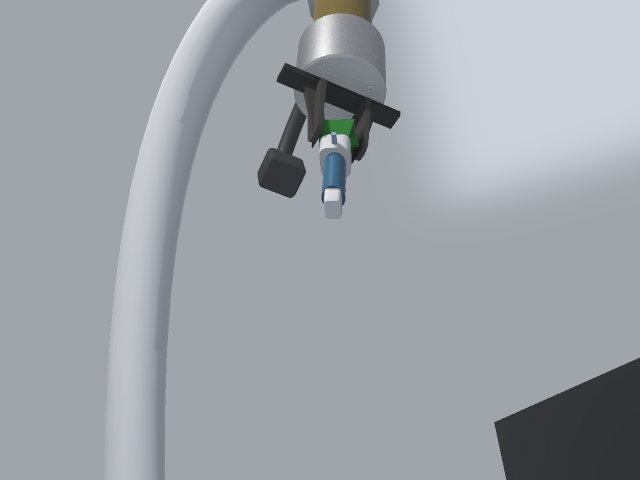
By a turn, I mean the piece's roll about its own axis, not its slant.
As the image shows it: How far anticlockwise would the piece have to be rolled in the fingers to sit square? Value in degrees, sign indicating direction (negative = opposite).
-30

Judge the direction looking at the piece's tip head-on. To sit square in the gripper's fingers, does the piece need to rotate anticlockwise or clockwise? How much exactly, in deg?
30 degrees clockwise

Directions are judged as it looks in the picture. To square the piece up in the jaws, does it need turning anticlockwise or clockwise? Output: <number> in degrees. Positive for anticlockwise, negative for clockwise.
-30
